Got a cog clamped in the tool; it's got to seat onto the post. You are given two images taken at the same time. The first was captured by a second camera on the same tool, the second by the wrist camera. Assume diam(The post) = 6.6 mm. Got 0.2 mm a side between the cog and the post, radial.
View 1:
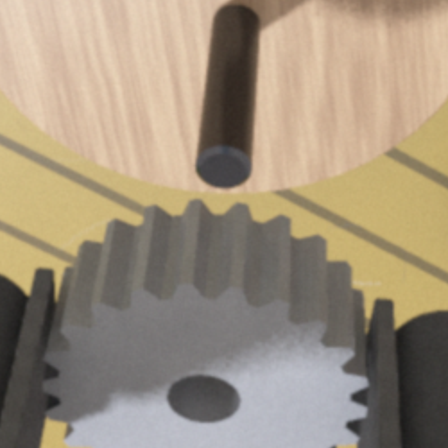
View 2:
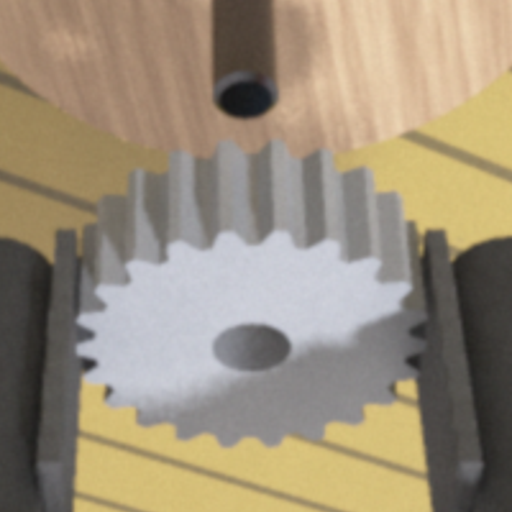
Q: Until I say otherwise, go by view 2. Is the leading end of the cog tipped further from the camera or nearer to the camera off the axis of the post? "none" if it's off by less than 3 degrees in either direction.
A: none
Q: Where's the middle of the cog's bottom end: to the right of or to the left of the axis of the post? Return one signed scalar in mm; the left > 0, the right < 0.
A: 0
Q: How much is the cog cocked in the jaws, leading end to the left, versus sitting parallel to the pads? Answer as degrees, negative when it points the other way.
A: 0
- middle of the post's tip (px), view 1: (223, 171)
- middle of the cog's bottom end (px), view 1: (211, 312)
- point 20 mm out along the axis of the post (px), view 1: (210, 309)
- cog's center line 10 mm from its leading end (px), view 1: (203, 397)
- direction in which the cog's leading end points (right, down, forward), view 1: [0.05, -0.52, 0.85]
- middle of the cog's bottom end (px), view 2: (249, 258)
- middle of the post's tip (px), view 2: (245, 100)
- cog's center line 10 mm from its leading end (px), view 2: (251, 345)
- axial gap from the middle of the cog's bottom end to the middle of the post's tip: 20 mm
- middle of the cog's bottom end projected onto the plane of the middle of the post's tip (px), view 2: (244, 100)
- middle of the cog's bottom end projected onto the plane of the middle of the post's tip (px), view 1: (224, 171)
